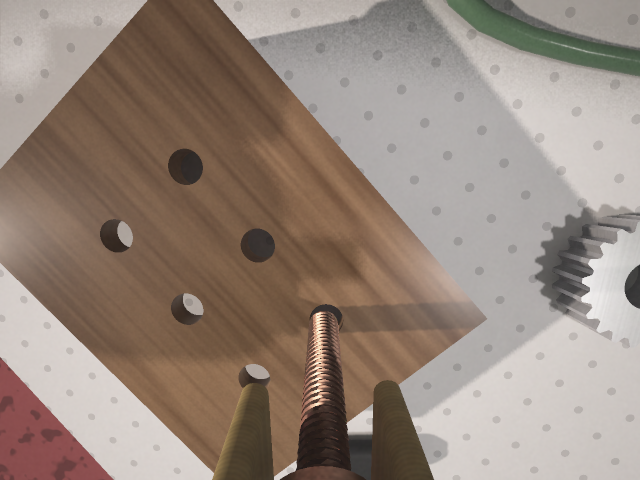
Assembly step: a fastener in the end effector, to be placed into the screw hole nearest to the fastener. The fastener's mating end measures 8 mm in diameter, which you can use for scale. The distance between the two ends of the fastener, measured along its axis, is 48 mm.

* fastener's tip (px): [323, 323]
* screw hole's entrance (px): [326, 320]
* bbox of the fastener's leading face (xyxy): [309, 310, 337, 335]
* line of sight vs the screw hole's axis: 26 degrees
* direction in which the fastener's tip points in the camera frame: [0.01, -0.23, 0.97]
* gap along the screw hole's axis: 1.4 mm
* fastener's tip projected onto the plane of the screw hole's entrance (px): [323, 320]
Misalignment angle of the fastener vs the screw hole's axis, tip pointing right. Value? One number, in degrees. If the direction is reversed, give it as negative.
-3
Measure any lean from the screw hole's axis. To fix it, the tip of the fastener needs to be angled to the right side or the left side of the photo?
It needs to be angled to the right side.
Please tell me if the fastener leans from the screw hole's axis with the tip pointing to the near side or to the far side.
near side
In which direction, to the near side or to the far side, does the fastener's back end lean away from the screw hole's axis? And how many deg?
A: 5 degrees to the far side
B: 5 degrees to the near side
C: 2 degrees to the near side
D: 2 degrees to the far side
A
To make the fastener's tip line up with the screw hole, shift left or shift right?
right
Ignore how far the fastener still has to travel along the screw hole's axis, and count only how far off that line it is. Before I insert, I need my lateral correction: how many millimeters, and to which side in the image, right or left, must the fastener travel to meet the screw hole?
0.7 mm, right
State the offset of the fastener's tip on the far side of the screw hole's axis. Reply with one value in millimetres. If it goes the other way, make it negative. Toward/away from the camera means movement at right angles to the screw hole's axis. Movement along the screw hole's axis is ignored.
+0.2
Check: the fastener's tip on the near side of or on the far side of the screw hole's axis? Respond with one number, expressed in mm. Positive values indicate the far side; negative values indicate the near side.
+0.2
